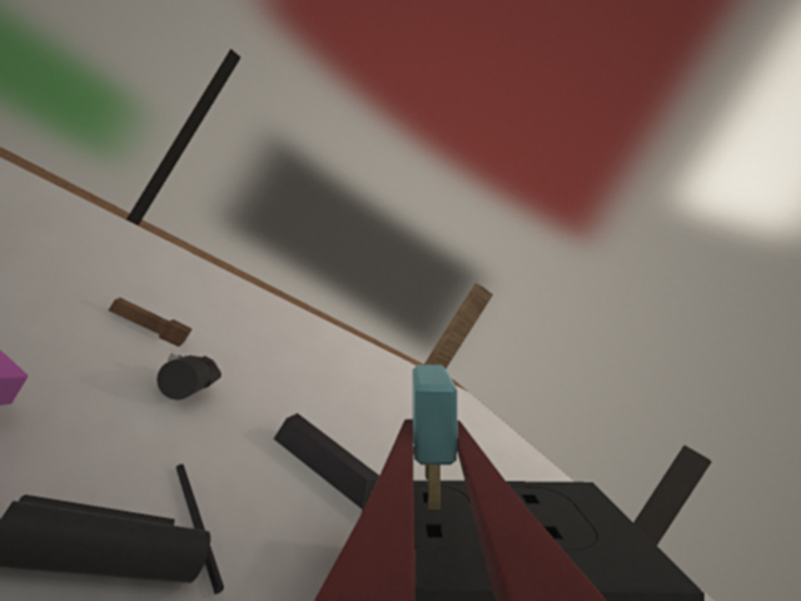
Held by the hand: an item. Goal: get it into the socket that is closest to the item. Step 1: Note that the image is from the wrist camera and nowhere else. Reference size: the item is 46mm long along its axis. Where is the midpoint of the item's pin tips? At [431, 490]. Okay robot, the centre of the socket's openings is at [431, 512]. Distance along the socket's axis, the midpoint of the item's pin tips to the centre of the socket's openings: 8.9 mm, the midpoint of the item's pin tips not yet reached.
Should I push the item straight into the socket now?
Yes. It's lined up and straight, so guide it straight in.
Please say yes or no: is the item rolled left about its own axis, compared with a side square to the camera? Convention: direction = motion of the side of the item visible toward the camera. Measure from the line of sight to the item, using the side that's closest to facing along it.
No
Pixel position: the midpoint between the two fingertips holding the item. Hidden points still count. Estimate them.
[431, 423]
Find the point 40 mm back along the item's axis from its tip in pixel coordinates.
[432, 388]
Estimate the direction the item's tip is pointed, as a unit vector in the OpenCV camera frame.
[0.00, 1.00, 0.01]
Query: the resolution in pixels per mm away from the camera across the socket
1.5
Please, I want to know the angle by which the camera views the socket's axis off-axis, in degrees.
60 deg
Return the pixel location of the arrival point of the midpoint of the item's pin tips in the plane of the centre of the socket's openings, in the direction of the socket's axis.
[431, 512]
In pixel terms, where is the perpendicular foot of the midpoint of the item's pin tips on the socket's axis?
[431, 490]
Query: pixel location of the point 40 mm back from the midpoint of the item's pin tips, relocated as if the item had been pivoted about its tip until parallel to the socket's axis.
[432, 388]
